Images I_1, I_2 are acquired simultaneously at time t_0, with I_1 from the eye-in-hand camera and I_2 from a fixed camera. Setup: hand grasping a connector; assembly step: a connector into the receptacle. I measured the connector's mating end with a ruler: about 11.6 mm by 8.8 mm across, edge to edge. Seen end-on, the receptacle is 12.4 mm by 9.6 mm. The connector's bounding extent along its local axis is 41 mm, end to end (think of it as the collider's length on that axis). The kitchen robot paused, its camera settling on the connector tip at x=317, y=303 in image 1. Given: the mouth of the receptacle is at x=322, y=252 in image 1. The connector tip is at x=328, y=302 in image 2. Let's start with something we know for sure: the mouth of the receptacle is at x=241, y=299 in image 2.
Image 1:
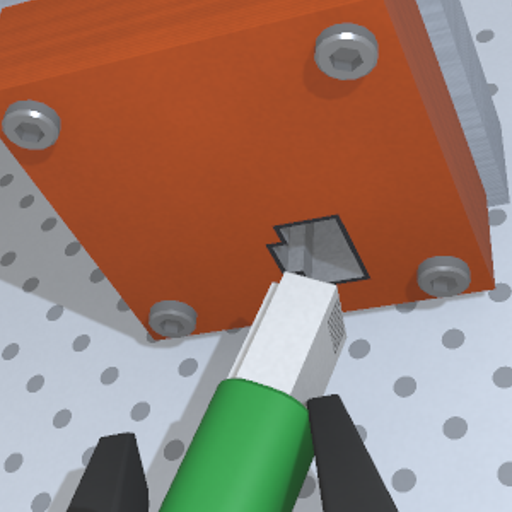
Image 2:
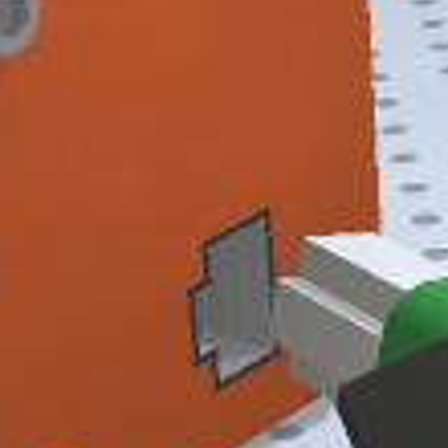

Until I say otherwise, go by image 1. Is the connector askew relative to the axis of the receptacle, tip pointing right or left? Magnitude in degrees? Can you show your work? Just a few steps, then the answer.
Tip at x=317, y=303
20 mm back along its center line: x=253, y=450
If it were straight, that would be at x=311, y=455
The difference has a component of 58.6 px left
At about 9.09 px/mm, that's 58.6 / 9.09 = 6.4 mm
Its rear end leans asin(6.4 / 20) = 19° that way, so its tip points right
Final answer: right, 19°
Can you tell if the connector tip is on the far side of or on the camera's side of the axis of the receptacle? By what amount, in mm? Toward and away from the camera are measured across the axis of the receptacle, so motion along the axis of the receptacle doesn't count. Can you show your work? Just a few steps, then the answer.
Image 1: tip at x=317, y=303, receptacle at x=322, y=252
Image 2: tip at x=328, y=302, receptacle at x=241, y=299
Let g be the gap along the axis, d the offset away from image 1's camera, and s the offset to the right in image 1
s ≈ -0.4 mm
In image 1 it looks 6.1 mm out along the axis: 0.79 g + 0.61 d = 6.1
In image 2 it looks -1.6 mm across the axis (down is positive): 0.98 d - 0.19 s = -1.6
Solving: g = 9.0 mm, d = -1.7 mm
Final answer: camera's side, 1.7 mm
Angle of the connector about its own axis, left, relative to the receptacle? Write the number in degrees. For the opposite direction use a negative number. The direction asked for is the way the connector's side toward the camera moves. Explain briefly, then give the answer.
Across its tip, its midline runs from x=284, y=294 to x=351, y=313
Matched to the receptacle, that would run from x=286, y=298 to x=349, y=308
So it's rolled about 12° right
Final answer: -12
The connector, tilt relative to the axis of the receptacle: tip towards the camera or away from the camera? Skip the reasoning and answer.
towards
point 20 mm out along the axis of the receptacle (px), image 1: x=317, y=390
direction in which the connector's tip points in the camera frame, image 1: [0.41, -0.72, 0.56]
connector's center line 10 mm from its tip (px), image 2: x=398, y=341
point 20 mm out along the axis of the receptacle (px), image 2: x=439, y=353
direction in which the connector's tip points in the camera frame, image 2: [-0.42, -0.32, 0.85]
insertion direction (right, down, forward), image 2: [-0.70, -0.23, 0.68]
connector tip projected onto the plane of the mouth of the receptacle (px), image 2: x=241, y=279
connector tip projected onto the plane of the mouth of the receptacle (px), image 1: x=319, y=244
